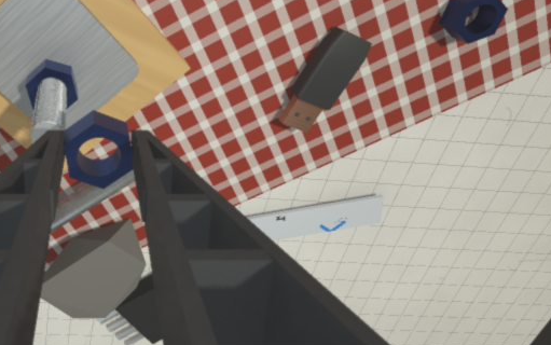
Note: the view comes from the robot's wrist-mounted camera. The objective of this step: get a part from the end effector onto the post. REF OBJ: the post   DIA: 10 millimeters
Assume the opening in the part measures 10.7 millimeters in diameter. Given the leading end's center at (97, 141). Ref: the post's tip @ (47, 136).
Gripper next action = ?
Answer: Swing the part's rear end 2.7° away from the camera, pivoting on its leading end. Move the part 13.6 mm left and 4.0 mm away from the camera. Then slide it straight on.
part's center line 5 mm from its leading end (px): (98, 150)
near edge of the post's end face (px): (47, 121)
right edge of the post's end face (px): (64, 136)
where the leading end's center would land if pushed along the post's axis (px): (96, 124)
